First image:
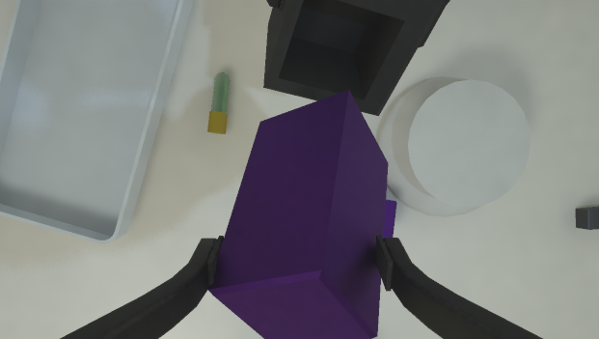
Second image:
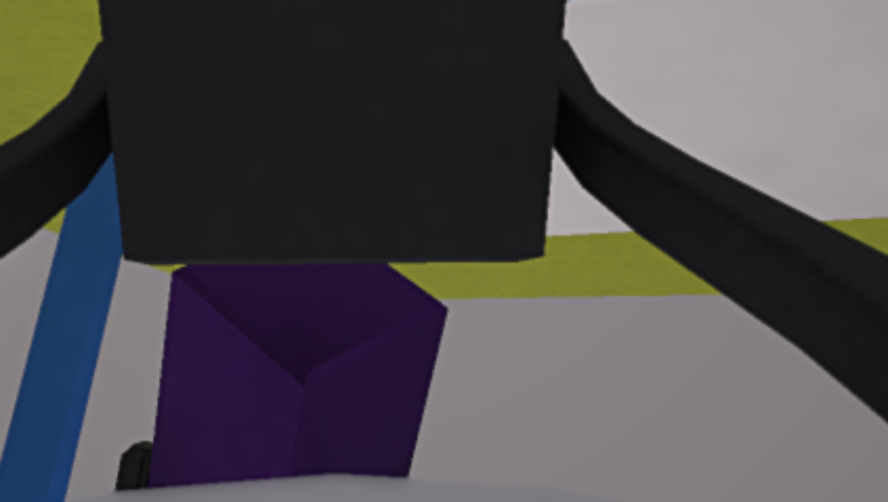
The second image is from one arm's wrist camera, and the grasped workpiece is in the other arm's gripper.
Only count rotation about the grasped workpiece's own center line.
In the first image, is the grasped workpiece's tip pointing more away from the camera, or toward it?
away
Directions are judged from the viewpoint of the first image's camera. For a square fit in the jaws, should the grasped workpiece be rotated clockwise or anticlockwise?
clockwise
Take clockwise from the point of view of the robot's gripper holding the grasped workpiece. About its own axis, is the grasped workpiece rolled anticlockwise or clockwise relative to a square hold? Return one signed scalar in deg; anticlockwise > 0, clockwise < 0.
29
